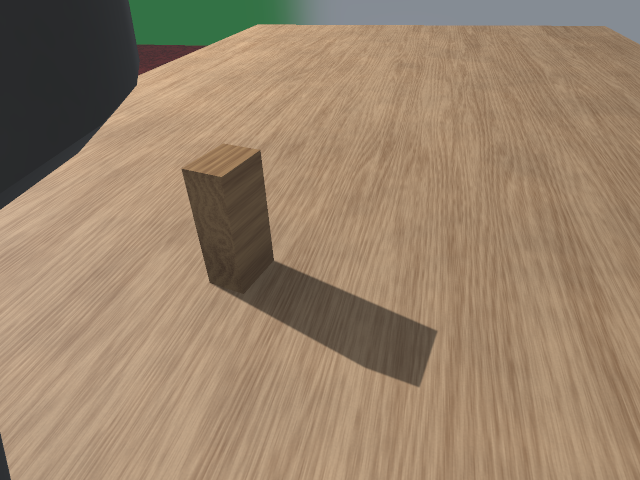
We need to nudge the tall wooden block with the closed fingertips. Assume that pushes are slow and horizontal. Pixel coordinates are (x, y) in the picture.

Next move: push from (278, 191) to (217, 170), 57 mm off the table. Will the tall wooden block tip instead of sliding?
Yes
